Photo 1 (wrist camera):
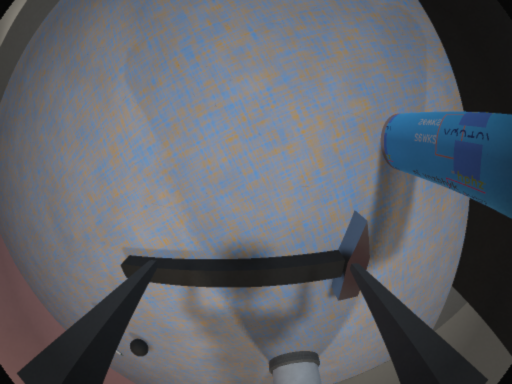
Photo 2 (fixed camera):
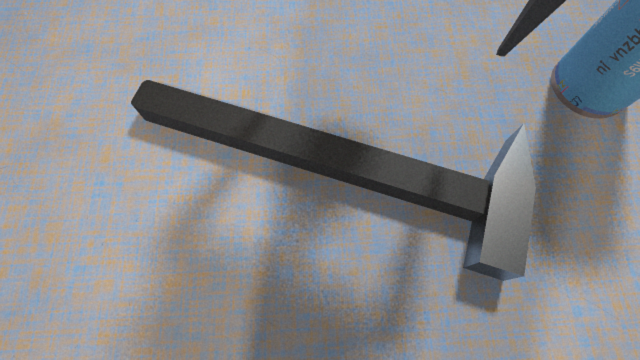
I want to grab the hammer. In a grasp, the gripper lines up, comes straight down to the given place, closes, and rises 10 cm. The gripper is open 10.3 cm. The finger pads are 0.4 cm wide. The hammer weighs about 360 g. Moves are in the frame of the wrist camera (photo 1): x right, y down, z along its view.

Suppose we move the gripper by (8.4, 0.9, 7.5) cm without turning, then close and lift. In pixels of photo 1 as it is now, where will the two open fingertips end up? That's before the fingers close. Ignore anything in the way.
(291, 245) and (385, 239)

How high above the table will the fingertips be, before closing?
0.3 cm

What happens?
It's held firmly, and lifts cleanly.
